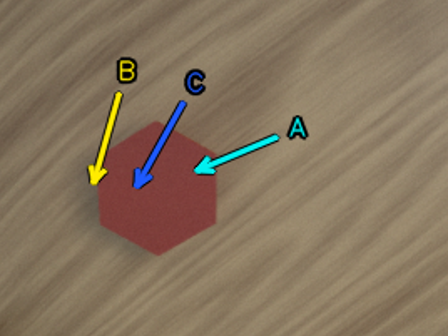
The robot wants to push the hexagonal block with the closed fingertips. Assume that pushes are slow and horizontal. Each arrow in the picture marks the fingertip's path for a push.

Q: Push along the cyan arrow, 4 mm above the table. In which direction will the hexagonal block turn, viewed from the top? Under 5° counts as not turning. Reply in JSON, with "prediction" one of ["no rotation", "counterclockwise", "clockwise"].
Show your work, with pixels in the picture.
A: The push goes from [276, 137] to [197, 170].
In the picture, it goes mostly left.
The center of mass is at [157, 188].
The push's line passes through the center of mass.
Pushing left, through the center of mass, slides it with almost no turn.
Answer: {"prediction": "no rotation"}
